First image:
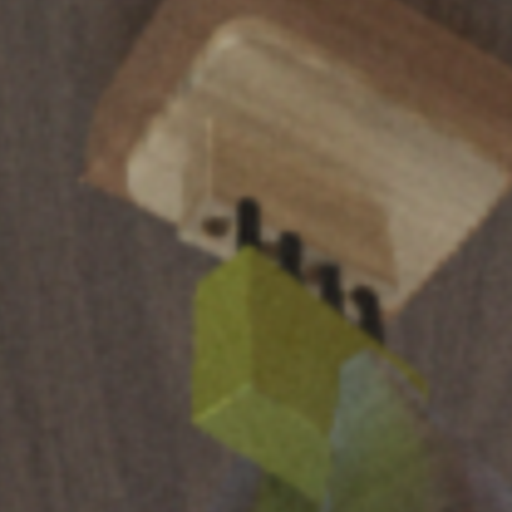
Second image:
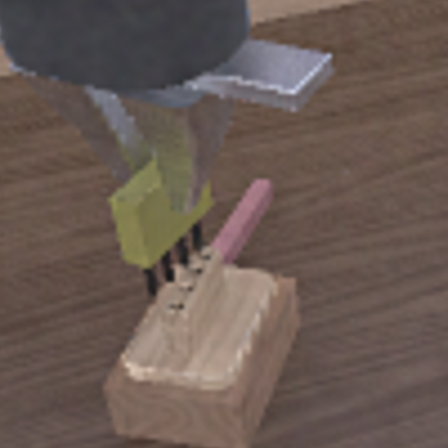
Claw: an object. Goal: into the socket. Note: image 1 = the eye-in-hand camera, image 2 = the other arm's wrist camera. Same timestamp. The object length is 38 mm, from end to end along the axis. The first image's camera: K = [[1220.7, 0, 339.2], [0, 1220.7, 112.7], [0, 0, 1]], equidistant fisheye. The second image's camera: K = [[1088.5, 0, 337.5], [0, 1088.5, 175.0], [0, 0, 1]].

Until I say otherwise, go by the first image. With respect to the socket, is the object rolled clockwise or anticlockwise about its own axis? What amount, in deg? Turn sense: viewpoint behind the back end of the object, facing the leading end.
14 degrees clockwise

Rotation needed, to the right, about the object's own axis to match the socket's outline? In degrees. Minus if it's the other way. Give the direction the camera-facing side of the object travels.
-14

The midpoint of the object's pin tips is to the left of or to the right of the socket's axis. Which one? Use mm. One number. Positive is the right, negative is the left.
3

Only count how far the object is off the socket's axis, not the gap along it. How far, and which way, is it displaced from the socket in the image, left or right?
3 mm right

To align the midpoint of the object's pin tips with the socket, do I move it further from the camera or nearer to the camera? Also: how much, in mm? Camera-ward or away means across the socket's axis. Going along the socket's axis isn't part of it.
3 mm further
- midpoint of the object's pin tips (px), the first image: [310, 255]
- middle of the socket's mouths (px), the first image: [291, 264]
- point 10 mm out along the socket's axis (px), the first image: [294, 313]
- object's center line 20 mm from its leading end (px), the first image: [317, 360]
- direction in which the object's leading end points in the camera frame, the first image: [-0.06, -0.56, 0.83]
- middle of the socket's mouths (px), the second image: [191, 279]
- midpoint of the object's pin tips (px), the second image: [177, 272]
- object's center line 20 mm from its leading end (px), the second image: [167, 219]
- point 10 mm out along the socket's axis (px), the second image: [186, 253]
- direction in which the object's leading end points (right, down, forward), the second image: [0.07, 0.82, 0.56]
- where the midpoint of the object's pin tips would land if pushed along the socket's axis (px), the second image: [178, 277]
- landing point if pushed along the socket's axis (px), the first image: [309, 245]
